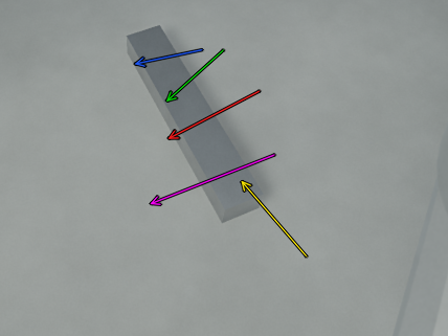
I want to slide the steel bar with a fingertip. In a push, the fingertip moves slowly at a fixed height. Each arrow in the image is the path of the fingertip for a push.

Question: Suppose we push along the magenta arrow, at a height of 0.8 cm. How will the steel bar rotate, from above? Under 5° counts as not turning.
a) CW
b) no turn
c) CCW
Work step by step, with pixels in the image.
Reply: The push goes from (274, 154) to (151, 203).
In the image, it goes mostly left.
The center of mass is at (188, 116).
The push's line passes below the center of mass.
Pushing left, below the center of mass, turns it clockwise.
Answer: a
